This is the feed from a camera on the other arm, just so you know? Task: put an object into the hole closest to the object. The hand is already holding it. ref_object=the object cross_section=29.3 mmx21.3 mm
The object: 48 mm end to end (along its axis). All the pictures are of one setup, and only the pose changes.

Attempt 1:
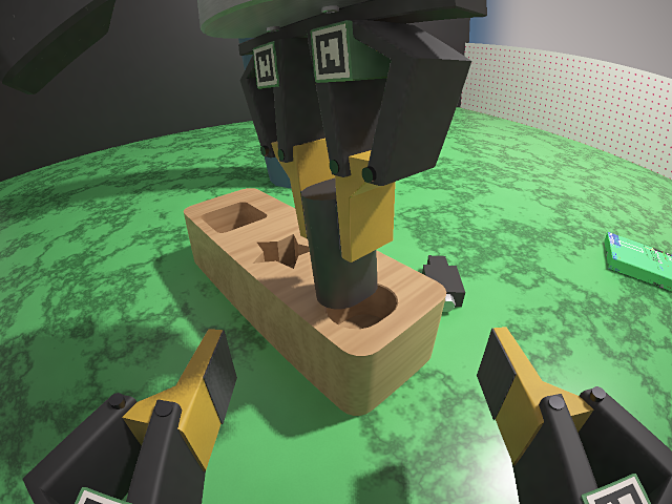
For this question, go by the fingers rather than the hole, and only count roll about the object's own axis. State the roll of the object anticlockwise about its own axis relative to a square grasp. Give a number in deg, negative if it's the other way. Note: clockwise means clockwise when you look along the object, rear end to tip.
0

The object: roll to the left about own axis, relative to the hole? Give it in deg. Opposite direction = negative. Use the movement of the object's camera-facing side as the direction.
3

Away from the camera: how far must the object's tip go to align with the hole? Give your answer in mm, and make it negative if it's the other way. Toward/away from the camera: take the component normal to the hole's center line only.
-5

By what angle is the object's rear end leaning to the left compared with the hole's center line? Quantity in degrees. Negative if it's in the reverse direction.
5

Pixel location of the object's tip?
[347, 290]

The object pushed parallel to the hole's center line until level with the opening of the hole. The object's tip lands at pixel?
[347, 295]

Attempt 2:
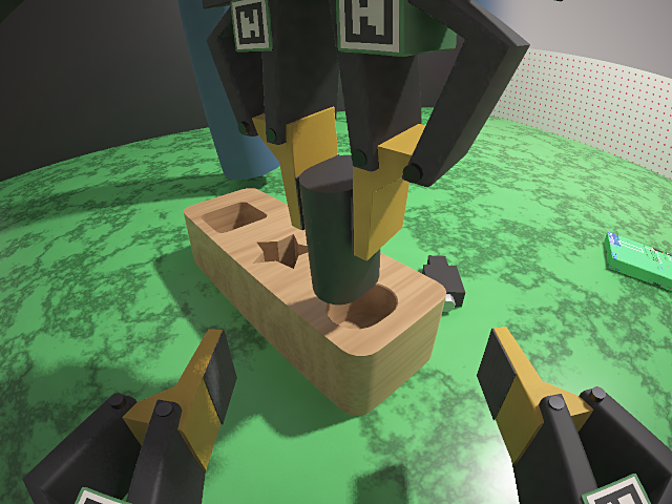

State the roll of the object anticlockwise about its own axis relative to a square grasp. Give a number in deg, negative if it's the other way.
-6

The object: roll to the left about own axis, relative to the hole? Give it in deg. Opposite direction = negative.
-2

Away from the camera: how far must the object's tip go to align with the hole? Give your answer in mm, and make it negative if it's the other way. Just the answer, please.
4

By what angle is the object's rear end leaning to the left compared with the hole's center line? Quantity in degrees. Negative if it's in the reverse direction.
2

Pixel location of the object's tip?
[346, 279]

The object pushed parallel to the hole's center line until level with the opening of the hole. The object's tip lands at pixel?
[345, 308]

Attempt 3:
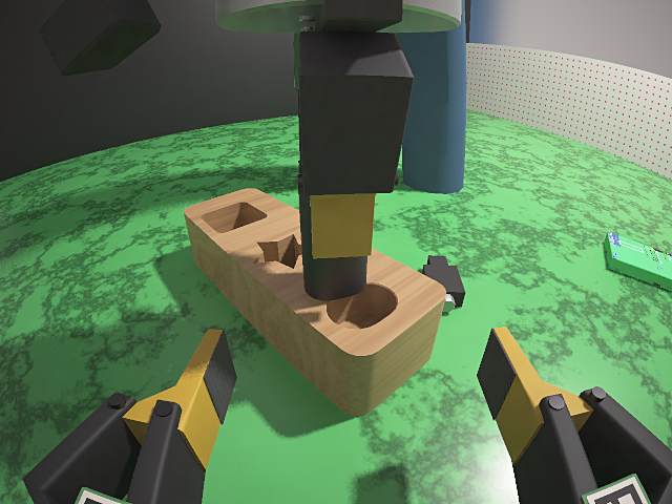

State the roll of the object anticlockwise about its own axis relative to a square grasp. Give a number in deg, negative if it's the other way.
16

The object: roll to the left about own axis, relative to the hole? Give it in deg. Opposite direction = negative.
21

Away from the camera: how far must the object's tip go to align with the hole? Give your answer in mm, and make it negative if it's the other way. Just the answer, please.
-12

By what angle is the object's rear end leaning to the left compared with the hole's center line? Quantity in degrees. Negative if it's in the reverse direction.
0

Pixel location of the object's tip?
[335, 284]

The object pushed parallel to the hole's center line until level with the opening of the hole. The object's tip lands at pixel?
[335, 286]

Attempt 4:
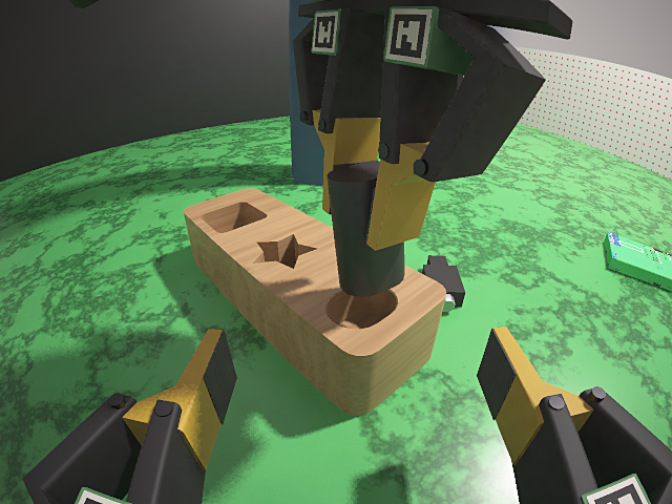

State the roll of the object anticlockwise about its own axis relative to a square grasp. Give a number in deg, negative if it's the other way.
-6

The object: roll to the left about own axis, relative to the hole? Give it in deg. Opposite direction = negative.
15

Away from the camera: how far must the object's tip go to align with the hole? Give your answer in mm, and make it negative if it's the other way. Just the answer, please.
-5

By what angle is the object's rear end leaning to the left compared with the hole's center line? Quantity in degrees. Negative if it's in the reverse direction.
6

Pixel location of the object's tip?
[372, 278]

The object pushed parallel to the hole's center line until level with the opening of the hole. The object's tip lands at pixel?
[370, 297]

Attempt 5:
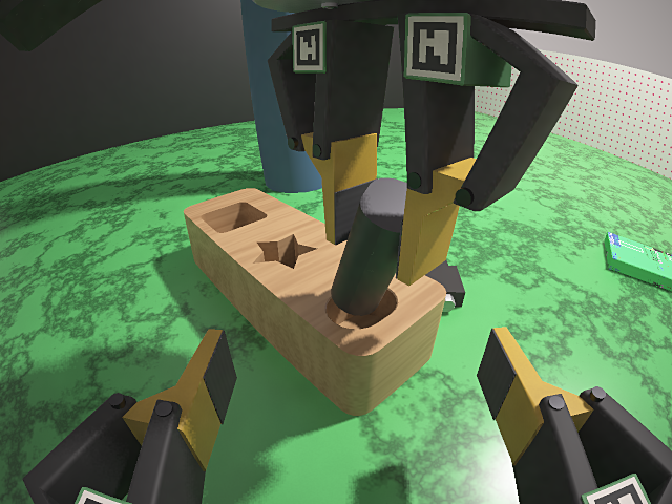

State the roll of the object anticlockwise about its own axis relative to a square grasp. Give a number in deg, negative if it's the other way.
26

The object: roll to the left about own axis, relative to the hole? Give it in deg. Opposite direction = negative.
-26

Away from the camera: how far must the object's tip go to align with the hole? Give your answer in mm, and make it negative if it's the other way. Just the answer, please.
-1

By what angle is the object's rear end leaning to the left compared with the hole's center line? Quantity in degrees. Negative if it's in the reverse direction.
-13

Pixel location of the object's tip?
[358, 287]

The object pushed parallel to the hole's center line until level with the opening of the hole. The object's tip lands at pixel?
[358, 301]

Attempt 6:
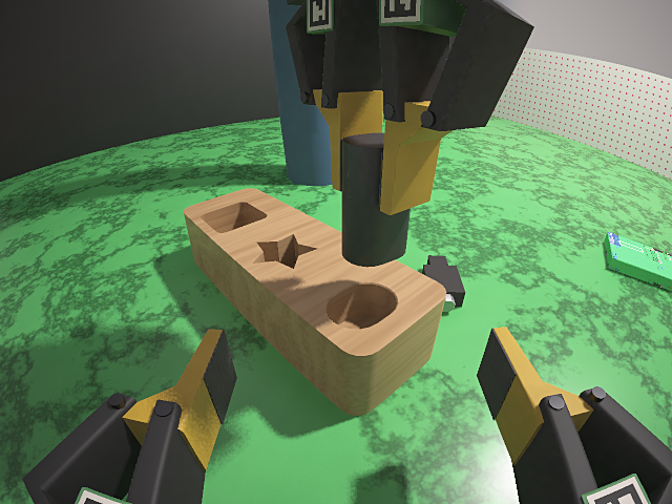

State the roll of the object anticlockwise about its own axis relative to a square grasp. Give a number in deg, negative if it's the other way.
-6

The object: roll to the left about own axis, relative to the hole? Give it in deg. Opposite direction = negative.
10

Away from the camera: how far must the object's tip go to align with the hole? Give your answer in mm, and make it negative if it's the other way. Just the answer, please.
-11

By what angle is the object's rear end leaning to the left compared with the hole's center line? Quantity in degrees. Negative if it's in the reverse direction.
0

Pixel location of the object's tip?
[374, 250]

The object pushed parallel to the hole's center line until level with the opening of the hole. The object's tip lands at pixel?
[371, 289]

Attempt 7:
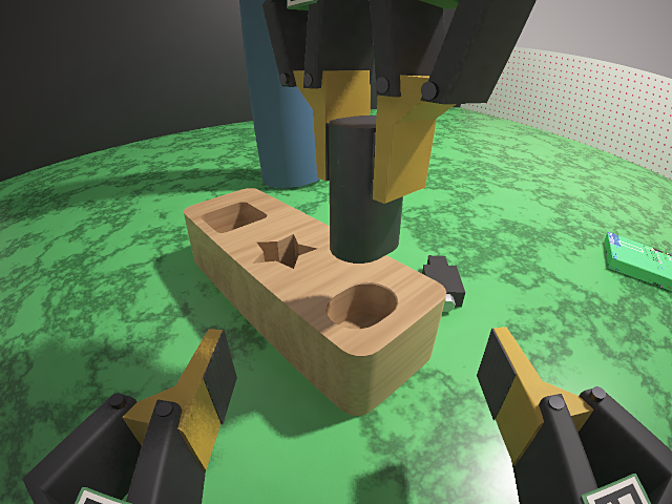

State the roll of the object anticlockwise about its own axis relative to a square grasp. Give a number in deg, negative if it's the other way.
0

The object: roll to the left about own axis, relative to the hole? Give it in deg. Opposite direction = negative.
0

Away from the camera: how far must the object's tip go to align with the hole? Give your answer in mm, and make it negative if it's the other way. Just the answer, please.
0

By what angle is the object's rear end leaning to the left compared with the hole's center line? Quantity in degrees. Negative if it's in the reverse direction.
0

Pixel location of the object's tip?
[365, 244]

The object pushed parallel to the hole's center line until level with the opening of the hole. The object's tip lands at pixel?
[362, 303]

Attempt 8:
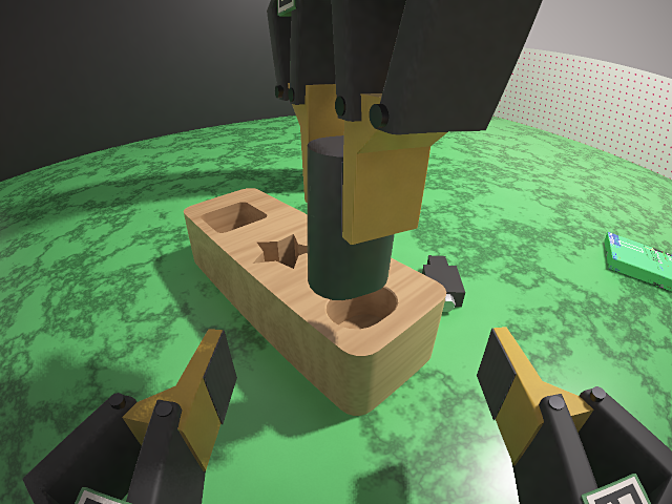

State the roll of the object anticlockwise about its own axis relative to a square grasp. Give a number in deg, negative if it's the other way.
0

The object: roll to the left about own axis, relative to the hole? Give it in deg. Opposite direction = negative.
17

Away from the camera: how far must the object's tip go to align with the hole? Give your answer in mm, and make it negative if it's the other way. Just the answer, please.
17

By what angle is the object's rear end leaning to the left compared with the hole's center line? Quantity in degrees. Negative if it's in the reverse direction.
-2

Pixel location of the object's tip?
[348, 277]

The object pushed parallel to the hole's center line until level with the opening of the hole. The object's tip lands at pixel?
[347, 330]
